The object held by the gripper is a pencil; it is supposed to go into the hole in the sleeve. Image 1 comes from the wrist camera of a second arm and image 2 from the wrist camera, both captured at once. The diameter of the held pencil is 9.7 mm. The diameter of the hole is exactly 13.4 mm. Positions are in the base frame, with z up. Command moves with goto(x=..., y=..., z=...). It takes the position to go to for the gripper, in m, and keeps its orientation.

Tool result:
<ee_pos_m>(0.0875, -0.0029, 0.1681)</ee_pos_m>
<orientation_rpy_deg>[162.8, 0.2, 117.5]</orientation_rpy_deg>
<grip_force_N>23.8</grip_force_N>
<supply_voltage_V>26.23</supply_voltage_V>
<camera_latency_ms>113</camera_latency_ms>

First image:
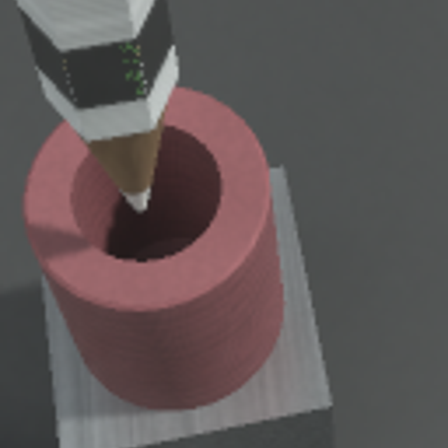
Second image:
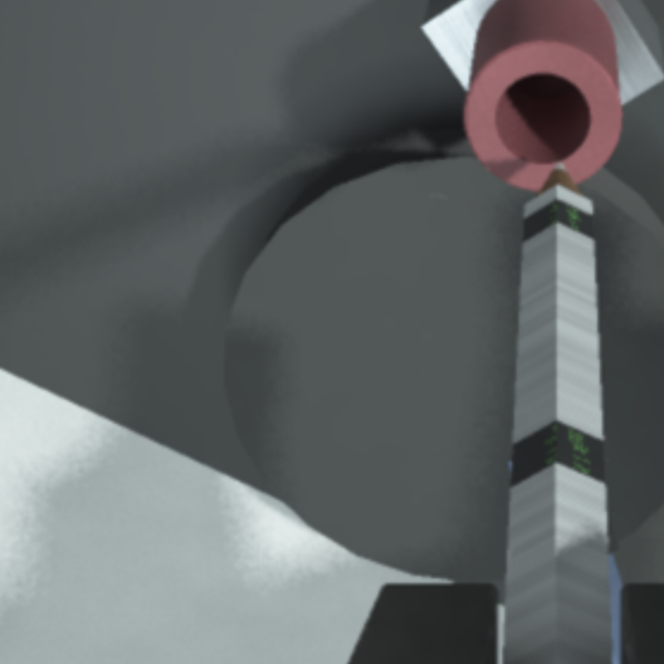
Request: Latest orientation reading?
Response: [162.8, 0.2, 117.5]
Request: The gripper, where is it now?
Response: (0.0875, -0.0029, 0.1681)
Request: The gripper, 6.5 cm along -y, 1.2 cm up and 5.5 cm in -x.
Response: goto(x=0.0325, y=-0.0679, z=0.1801)
